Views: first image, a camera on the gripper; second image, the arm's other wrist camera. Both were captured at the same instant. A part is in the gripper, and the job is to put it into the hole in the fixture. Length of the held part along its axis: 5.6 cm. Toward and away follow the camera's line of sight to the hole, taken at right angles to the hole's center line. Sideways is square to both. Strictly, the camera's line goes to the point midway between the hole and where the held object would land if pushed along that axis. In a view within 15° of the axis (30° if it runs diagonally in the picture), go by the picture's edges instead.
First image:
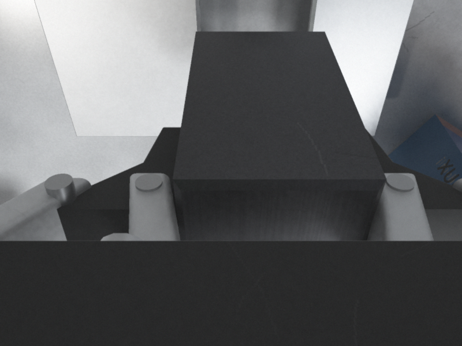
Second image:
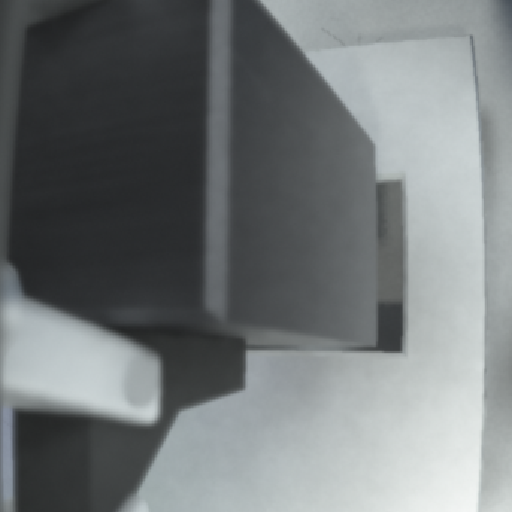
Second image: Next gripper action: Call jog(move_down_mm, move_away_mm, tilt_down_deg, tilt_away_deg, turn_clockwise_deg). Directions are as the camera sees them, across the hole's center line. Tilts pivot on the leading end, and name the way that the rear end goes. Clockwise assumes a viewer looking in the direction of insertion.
jog(0.1, 0.1, 0, 0, 0)
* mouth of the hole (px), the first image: (254, 54)
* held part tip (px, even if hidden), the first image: (257, 86)
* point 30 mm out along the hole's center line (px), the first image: (259, 107)
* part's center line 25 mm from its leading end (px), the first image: (262, 141)
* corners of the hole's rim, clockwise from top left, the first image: (198, 0), (313, 0), (300, 99), (203, 99)
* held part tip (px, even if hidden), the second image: (282, 248)
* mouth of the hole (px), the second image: (317, 265)
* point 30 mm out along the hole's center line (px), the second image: (256, 236)
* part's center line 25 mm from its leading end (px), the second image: (215, 217)
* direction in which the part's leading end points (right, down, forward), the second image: [0.45, -0.02, 0.89]
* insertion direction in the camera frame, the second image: [0.45, -0.01, 0.89]
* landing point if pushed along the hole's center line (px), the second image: (318, 265)
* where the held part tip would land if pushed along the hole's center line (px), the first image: (254, 54)

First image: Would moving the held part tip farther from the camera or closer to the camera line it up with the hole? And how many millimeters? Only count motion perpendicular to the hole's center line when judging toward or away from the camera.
0 mm
